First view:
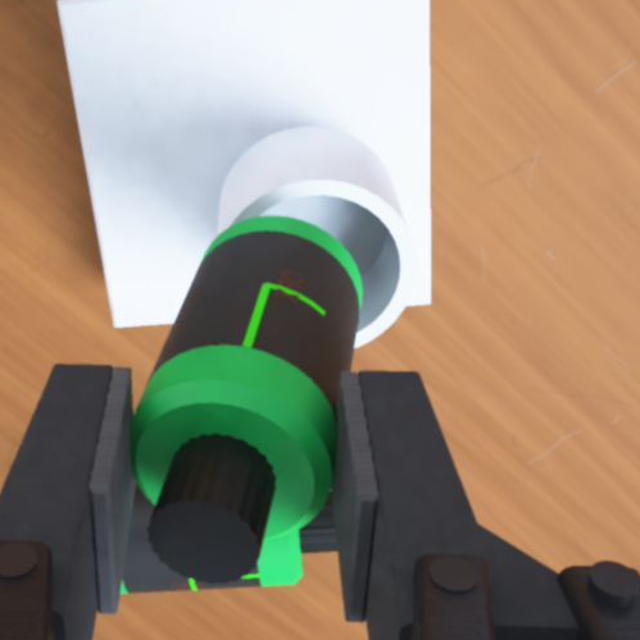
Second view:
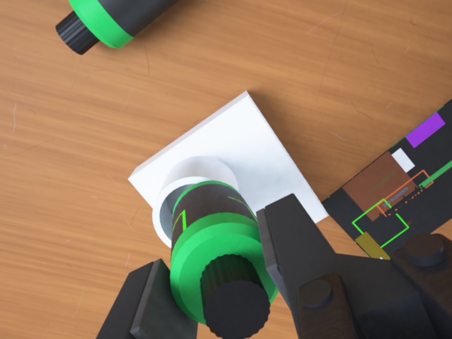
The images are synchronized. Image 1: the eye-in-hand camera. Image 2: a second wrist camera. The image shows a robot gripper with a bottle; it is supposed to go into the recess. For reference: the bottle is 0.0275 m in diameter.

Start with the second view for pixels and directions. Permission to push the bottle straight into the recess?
No. Swing the bottle's tail end 6° left and 9° farther from the camera, pivoting on its leading end. Move the bottle 4.8 mm left and 3.7 mm farther from the camera. Then push it straight in.
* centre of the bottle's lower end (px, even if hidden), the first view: (280, 282)
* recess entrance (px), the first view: (315, 272)
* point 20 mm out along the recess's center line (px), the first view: (323, 332)
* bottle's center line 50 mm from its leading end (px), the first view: (220, 485)
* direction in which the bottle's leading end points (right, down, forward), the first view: [0.23, -0.51, 0.83]
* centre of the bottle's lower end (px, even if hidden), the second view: (210, 215)
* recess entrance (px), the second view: (196, 218)
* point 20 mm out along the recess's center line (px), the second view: (192, 246)
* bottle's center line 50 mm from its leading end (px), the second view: (230, 285)
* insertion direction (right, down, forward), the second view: [-0.01, -0.33, 0.94]
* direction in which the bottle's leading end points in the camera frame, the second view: [-0.14, -0.19, 0.97]
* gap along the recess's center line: 3.6 mm
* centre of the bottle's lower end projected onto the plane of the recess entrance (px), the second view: (210, 210)
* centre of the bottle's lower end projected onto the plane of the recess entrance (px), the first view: (280, 272)
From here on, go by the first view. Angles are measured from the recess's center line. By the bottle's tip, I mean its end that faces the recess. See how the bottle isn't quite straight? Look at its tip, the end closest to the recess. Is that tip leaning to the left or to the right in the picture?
Right
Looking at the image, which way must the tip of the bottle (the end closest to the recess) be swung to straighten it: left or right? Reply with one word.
left
